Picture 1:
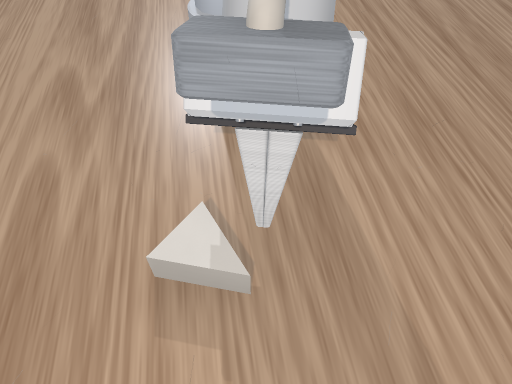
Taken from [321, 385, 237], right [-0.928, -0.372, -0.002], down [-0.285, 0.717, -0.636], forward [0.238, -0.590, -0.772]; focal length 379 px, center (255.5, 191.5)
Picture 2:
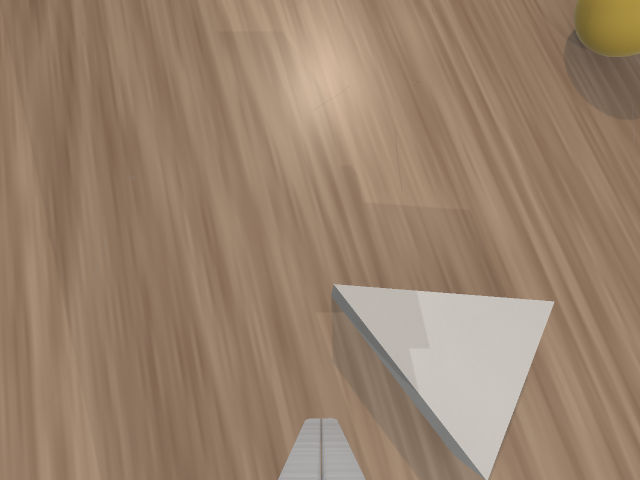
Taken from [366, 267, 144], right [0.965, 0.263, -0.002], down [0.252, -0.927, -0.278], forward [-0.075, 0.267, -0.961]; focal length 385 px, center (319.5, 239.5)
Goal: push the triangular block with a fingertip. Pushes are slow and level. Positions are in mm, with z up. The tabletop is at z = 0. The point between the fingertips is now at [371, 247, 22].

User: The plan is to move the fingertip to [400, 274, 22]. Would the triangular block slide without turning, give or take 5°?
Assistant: Yes

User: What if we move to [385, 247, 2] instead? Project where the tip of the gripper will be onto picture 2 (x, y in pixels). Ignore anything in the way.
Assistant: [362, 426]

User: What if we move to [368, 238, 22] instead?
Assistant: [301, 453]
